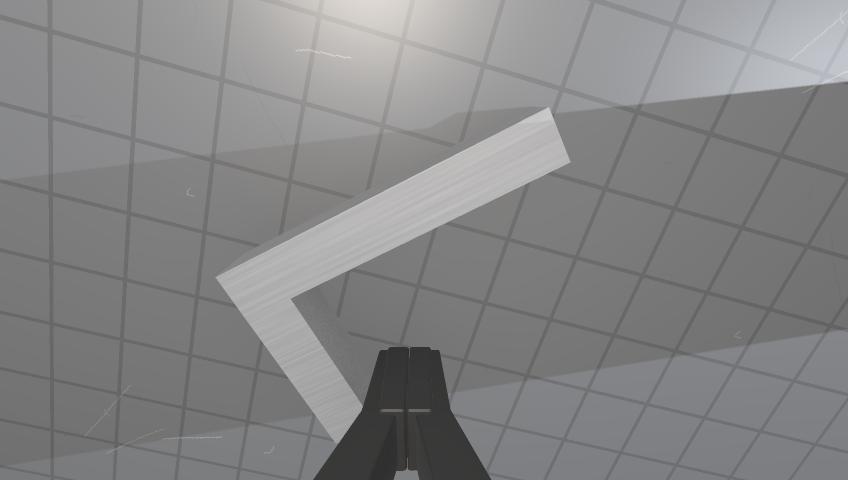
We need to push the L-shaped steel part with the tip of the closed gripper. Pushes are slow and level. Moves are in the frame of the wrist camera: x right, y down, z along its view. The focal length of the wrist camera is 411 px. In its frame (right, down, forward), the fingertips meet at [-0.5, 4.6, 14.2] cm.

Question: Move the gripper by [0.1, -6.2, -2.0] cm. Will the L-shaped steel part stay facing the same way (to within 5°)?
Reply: No.
